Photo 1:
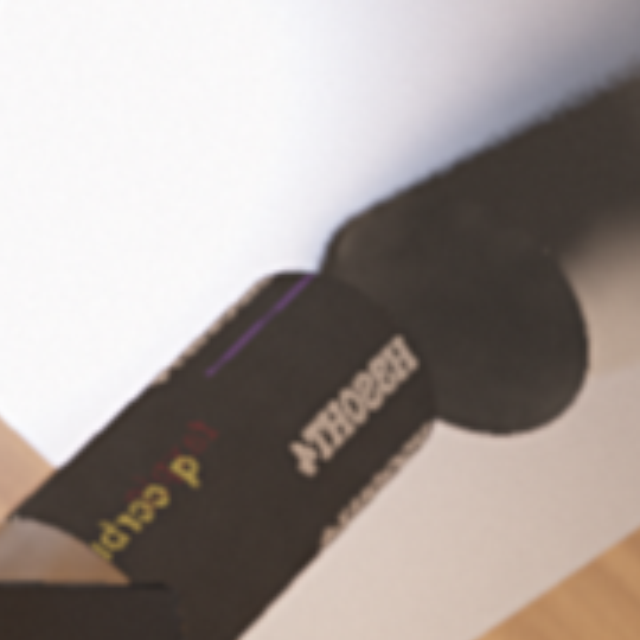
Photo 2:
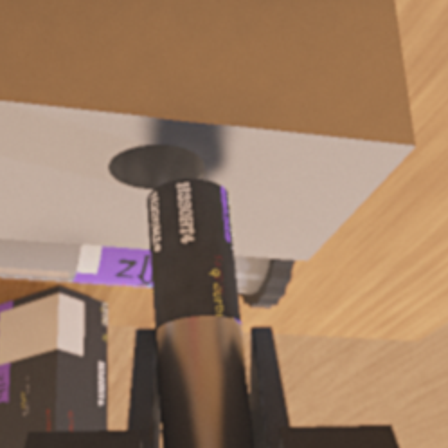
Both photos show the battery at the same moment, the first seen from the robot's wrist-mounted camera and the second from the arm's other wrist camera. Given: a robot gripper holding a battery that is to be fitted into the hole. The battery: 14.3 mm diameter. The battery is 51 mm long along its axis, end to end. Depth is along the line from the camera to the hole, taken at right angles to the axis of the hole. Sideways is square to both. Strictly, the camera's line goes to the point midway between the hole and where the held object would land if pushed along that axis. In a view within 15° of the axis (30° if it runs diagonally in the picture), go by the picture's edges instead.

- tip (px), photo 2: (187, 196)
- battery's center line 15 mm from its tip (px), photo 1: (184, 516)

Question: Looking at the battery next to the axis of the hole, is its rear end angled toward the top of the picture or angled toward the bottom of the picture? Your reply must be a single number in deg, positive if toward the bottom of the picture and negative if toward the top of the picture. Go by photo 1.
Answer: 1
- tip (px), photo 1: (335, 365)

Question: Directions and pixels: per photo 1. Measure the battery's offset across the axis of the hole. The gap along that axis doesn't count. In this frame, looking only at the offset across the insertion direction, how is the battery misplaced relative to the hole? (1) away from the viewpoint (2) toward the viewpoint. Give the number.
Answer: 1

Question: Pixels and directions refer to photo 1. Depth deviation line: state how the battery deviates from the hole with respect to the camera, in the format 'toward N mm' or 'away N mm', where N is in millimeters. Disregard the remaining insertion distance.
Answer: away 6 mm
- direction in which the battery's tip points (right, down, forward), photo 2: [-0.08, -0.92, 0.39]

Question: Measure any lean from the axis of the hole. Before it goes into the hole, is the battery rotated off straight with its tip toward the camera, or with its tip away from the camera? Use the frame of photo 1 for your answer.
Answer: It's rotated with its tip toward the camera.

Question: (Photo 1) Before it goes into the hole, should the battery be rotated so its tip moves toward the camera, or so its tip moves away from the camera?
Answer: It should be rotated so its tip moves away from the camera.
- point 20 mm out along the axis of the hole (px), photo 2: (158, 277)
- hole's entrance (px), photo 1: (456, 319)
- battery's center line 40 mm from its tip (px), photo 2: (206, 424)
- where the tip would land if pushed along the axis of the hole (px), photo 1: (365, 336)
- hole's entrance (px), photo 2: (156, 168)
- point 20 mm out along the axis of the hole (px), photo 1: (254, 521)
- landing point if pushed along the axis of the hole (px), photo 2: (186, 179)

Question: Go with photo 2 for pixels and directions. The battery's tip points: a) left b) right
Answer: a

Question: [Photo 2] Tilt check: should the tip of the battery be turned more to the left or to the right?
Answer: right

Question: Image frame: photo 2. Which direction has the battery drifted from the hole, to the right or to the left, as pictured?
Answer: It has drifted to the right.

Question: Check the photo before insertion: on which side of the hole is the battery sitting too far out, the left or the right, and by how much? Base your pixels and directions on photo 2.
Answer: The right, 5 mm
